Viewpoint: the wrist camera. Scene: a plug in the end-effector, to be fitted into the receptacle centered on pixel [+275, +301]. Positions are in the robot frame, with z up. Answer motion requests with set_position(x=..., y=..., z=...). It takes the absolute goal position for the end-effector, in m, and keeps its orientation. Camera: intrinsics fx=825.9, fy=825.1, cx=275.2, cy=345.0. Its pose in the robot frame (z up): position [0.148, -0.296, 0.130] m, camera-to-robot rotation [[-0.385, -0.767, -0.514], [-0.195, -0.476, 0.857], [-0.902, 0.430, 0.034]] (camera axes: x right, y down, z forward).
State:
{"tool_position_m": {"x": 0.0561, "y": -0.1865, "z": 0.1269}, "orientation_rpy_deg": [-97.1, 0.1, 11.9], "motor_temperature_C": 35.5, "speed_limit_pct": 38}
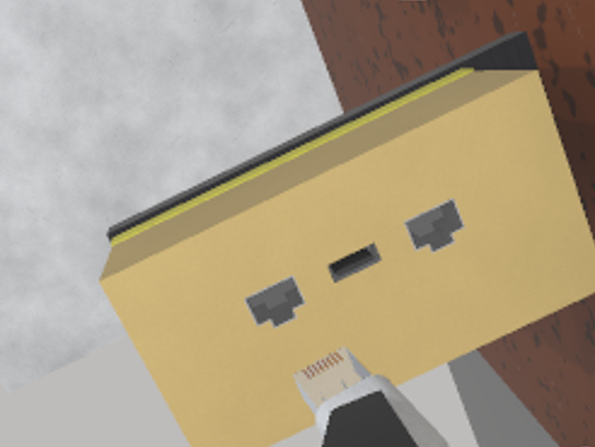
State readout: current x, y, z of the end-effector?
{"x": 0.0561, "y": -0.1865, "z": 0.1269}

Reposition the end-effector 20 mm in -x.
set_position(x=0.0361, y=-0.1865, z=0.1269)
